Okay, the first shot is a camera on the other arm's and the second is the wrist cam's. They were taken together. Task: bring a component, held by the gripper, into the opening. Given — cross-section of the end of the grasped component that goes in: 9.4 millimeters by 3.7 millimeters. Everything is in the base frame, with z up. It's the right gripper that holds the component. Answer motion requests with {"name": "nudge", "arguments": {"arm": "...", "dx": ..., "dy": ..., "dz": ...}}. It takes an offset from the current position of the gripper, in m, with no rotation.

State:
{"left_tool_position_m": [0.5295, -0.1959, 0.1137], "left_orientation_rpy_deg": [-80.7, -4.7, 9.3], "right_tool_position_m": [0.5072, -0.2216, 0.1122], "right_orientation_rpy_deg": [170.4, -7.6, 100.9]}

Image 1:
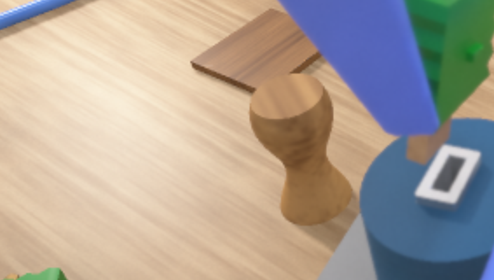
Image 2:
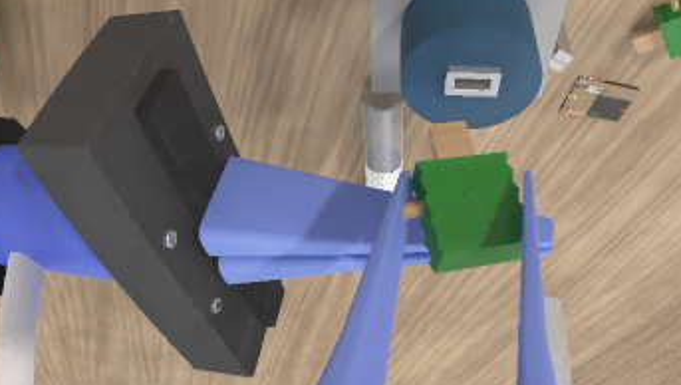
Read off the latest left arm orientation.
[-80.7, -4.7, 9.3]
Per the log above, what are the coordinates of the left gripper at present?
[0.5295, -0.1959, 0.1137]
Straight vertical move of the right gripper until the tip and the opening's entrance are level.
{"name": "nudge", "arguments": {"arm": "right", "dx": 0.0000, "dy": 0.0000, "dz": -0.0150}}
